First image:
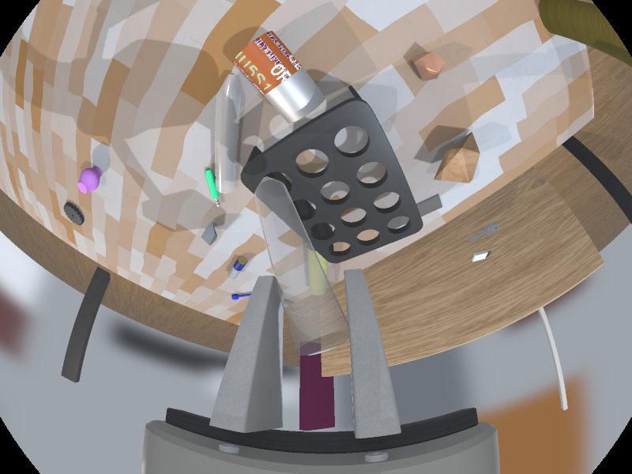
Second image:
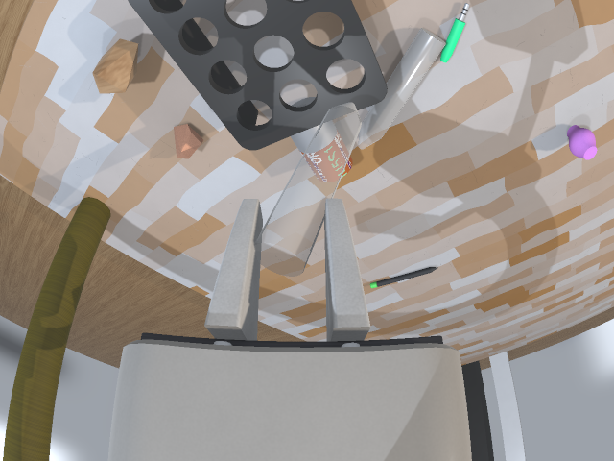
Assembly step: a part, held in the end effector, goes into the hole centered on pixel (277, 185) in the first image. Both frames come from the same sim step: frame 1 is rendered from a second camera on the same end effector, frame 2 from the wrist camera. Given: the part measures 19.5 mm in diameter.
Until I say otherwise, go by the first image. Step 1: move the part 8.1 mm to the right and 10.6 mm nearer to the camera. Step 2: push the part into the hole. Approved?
Not yet. That move goes the wrong way. Tilt the part's back end 17° to the left and 10° further from the camera, pivoting on its tip. Shift the part 8.1 mm to the right and 10.6 mm further from the camera. Then push it straight in.
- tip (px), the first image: (266, 179)
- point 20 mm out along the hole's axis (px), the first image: (273, 203)
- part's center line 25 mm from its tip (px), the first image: (273, 201)
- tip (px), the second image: (350, 105)
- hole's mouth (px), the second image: (345, 76)
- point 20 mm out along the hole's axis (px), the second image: (349, 92)
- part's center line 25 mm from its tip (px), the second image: (339, 129)
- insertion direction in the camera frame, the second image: [0.00, -0.78, 0.62]
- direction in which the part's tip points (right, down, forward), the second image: [0.33, -0.75, 0.57]
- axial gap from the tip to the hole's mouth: 11.3 mm
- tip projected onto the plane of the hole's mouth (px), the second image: (348, 96)
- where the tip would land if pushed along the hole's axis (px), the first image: (268, 170)
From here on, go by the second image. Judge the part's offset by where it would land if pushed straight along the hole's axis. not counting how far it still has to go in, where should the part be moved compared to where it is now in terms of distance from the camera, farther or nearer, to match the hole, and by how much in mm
nearer, 13.3 mm
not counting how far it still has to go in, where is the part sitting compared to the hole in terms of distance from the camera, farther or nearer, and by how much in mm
farther, 13.3 mm
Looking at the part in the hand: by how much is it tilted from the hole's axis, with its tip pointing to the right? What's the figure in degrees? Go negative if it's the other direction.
19
